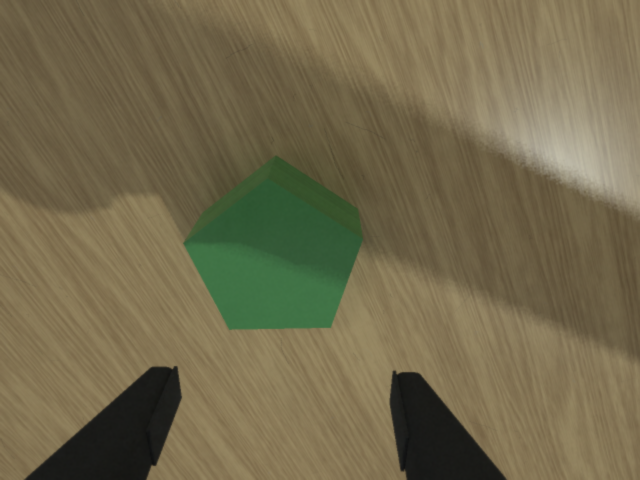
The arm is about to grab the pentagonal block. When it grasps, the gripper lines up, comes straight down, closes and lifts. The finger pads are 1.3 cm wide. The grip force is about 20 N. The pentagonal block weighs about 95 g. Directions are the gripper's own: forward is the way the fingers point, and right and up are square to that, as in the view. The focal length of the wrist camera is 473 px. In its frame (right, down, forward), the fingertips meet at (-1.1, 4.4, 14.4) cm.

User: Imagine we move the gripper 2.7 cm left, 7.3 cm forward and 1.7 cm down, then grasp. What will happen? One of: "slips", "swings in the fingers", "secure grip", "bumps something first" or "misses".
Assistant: bumps something first

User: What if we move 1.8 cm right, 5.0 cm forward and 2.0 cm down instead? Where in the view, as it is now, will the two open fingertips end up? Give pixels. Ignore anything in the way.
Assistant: (261, 337) and (415, 340)

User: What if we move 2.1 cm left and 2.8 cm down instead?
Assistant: (124, 446) and (319, 451)

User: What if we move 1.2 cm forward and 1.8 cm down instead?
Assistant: (195, 396) and (382, 401)

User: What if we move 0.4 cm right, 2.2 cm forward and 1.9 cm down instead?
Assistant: (212, 381) and (389, 385)

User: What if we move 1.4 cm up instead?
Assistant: (174, 344) and (394, 349)
